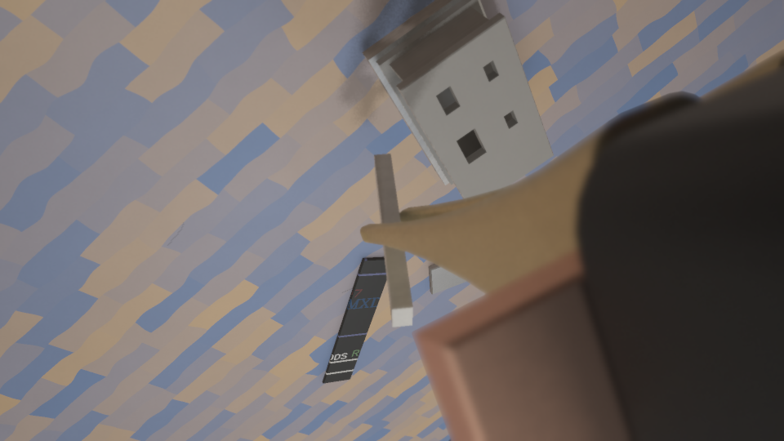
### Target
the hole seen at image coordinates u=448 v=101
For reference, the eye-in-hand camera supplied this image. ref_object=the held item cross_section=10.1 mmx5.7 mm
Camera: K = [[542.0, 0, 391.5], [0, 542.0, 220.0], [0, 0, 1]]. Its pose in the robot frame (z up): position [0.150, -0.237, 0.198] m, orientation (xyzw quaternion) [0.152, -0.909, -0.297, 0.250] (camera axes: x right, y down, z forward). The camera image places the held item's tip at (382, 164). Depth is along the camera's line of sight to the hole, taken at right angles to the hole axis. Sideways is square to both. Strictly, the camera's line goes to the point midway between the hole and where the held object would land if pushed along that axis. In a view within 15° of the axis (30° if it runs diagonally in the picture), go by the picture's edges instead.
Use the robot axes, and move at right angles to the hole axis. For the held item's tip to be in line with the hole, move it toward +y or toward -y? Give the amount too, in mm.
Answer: -y, 22 mm

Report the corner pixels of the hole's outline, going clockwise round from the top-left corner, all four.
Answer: (435, 95), (450, 85), (460, 106), (446, 115)

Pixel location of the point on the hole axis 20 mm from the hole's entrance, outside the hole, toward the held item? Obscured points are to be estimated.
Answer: (472, 127)

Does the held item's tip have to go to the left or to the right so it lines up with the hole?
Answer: Right

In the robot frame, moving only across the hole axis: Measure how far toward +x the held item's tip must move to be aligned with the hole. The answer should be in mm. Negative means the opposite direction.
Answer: -27

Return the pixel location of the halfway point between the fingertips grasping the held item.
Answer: (386, 224)

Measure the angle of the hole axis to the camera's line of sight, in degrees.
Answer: 39 deg

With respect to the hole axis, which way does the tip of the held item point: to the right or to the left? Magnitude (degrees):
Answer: Right, 18 deg

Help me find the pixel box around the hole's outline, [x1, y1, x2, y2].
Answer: [435, 85, 460, 115]

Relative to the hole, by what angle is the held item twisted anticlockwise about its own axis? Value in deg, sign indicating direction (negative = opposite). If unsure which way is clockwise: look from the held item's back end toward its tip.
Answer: -25

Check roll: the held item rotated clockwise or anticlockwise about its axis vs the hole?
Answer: Clockwise

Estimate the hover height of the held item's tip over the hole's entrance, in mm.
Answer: 20 mm

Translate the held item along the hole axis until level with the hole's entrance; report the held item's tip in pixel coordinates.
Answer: (363, 135)

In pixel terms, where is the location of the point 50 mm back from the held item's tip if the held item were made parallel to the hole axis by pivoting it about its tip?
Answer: (444, 260)

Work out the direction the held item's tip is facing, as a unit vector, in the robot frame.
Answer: [-0.16, -0.26, -0.95]

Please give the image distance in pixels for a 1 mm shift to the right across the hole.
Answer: 2.7

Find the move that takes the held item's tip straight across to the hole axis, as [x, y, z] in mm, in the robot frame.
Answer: [-27.4, -22.2, 0.0]

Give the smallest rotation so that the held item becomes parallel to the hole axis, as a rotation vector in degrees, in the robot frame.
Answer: [15, -9, 0]

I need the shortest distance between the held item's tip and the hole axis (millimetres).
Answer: 35 mm

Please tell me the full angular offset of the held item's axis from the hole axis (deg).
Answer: 18 deg
